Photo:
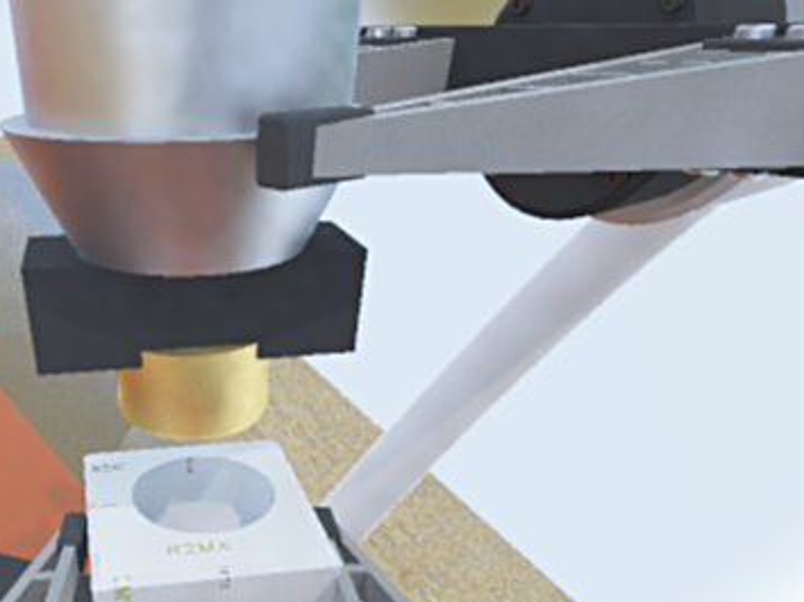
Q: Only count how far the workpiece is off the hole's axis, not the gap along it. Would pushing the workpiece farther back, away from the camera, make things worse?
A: No
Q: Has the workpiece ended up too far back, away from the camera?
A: No
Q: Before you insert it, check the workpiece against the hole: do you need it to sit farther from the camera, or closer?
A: Farther
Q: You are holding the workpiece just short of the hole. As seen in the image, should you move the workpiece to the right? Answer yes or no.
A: Yes
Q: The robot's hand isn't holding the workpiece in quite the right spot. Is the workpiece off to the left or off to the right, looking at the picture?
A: It's off to the left.
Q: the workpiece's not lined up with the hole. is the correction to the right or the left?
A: to the right
